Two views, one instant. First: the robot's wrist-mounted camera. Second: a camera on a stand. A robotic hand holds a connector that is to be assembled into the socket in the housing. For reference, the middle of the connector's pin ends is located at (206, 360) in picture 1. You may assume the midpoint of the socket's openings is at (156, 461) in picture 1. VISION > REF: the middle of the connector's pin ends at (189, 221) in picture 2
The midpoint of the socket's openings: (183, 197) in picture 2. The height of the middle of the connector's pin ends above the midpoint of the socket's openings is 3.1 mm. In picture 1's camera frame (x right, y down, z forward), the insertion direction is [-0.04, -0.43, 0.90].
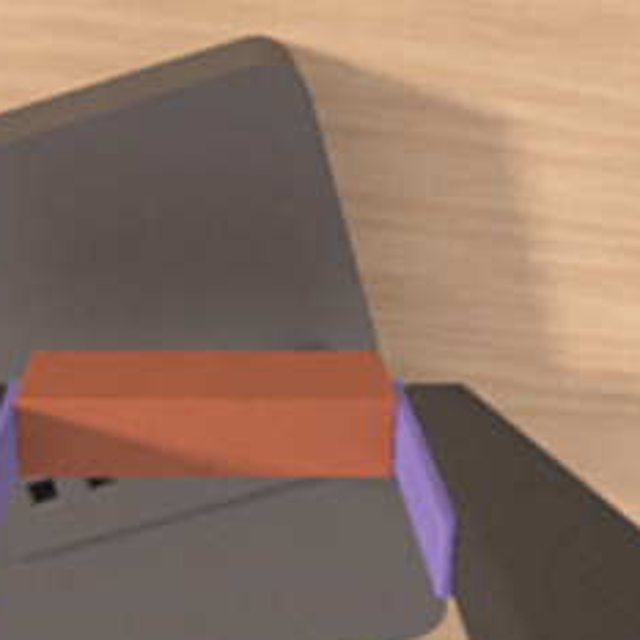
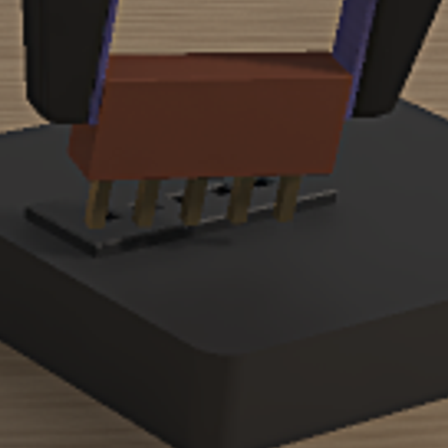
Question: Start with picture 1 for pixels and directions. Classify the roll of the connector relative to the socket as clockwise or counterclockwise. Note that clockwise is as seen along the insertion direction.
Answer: Clockwise
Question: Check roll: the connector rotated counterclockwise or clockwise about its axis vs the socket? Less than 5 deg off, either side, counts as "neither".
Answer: Clockwise
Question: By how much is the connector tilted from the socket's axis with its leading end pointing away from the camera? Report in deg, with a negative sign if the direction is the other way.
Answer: 6
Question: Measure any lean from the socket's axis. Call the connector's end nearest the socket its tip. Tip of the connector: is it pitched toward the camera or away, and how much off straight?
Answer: Away, 6°
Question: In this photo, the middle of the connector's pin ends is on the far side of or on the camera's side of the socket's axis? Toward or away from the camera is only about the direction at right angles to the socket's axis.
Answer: Camera's side
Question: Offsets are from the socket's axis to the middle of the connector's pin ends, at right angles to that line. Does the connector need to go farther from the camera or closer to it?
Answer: Farther from the camera, by 16 mm.
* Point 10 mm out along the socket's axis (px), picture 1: (157, 500)
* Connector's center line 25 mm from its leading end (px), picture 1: (206, 432)
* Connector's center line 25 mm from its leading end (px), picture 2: (217, 77)
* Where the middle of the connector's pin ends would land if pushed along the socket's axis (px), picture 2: (187, 239)
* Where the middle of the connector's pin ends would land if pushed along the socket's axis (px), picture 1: (205, 350)
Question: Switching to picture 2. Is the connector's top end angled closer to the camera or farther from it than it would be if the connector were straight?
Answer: It's angled closer to the camera.
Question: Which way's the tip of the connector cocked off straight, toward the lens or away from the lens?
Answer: Away
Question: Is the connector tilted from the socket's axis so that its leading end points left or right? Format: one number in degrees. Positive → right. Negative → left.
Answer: -5
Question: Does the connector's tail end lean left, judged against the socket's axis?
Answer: No
